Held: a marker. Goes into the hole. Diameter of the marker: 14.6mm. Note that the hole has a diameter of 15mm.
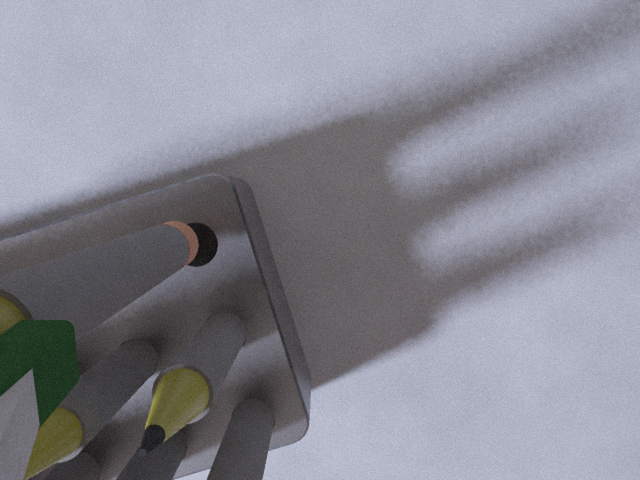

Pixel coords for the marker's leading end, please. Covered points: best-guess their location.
(175, 244)
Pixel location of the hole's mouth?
(195, 244)
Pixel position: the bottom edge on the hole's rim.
(196, 266)
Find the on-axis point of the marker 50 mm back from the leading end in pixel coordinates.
(120, 271)
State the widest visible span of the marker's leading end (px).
41 px
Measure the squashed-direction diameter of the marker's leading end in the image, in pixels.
39 px
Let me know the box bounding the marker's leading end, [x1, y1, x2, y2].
[155, 224, 195, 263]
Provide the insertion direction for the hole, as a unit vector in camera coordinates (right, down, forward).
[0.00, -0.08, 1.00]
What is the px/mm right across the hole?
3.0
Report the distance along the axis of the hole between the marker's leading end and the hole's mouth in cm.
Can't tell exactly when looking along the axis: roughly 0.00 to 1.90 cm. A side view would help.
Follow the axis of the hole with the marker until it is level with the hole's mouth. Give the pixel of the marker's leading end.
(186, 240)
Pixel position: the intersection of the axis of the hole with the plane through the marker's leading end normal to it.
(185, 248)
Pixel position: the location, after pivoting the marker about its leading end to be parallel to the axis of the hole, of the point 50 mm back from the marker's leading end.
(121, 262)
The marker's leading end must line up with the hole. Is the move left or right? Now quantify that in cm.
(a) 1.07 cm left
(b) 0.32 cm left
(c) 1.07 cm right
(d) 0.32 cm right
d
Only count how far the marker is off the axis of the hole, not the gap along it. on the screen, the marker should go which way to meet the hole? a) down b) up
a
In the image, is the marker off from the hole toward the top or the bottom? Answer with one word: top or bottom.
top
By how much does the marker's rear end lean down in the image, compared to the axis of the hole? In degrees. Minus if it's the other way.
2
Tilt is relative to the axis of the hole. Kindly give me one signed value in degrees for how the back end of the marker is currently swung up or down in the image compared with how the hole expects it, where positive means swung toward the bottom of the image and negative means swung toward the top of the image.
+2°
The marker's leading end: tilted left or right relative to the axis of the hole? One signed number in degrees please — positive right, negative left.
0
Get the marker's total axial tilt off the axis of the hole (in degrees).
2 degrees
